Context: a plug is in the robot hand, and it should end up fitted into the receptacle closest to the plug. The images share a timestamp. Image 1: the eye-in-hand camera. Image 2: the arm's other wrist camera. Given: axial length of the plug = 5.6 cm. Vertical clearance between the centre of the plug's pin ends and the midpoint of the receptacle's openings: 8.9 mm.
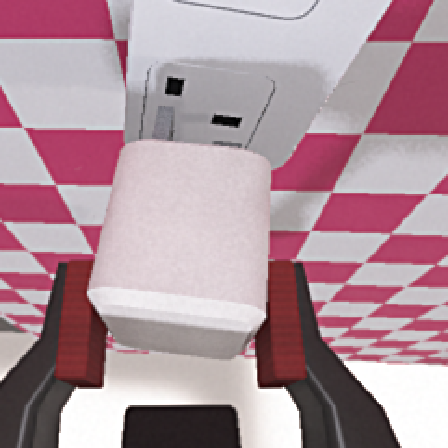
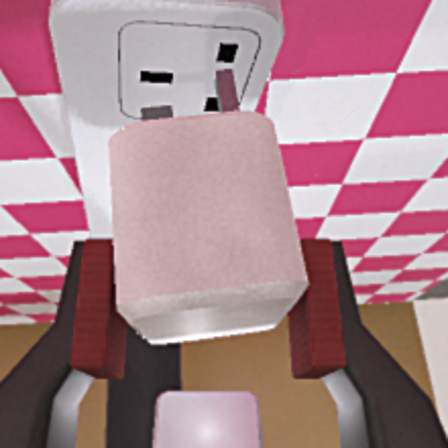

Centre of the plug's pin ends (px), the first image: [200, 142]
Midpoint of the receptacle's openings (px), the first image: [201, 117]
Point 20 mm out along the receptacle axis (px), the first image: [199, 174]
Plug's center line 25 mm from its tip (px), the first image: [190, 218]
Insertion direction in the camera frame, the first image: [0.05, -0.89, 0.45]
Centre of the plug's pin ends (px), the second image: [185, 106]
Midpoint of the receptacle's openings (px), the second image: [184, 79]
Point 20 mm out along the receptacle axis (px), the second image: [187, 143]
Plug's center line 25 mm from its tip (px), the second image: [197, 193]
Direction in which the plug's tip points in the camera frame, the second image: [-0.13, -0.91, 0.40]
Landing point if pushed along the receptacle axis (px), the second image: [184, 78]
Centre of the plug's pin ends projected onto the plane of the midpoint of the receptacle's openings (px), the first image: [201, 117]
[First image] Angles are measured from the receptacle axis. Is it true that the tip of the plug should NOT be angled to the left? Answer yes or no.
no
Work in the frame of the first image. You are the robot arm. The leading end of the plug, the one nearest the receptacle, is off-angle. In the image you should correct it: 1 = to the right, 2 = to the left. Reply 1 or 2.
2
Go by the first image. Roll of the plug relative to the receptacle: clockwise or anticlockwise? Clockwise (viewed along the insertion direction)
Anticlockwise
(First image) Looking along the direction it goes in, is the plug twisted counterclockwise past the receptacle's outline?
Yes.
